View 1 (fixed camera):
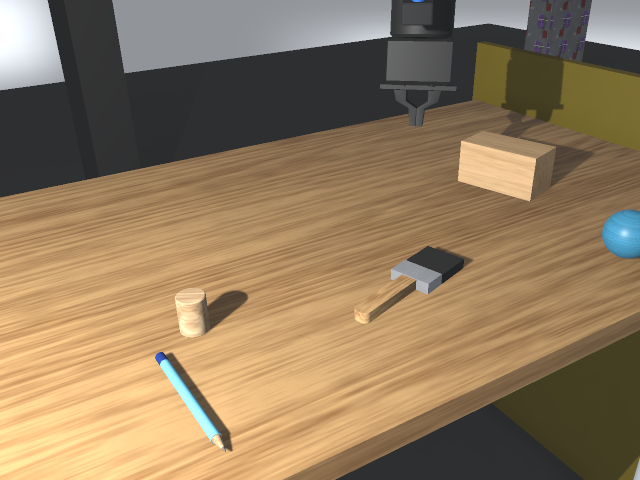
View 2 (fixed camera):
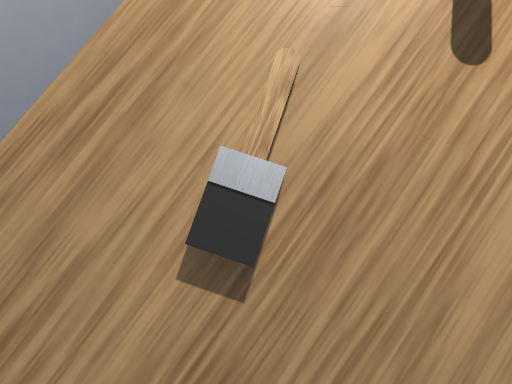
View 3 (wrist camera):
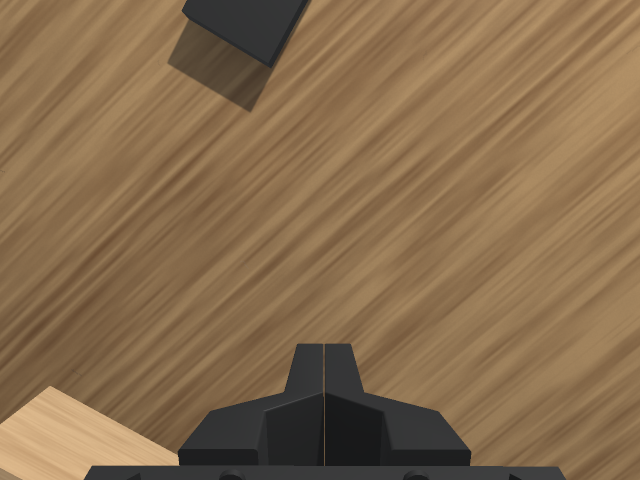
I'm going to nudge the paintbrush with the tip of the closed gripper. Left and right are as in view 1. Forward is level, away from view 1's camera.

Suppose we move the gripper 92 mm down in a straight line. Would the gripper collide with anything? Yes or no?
No
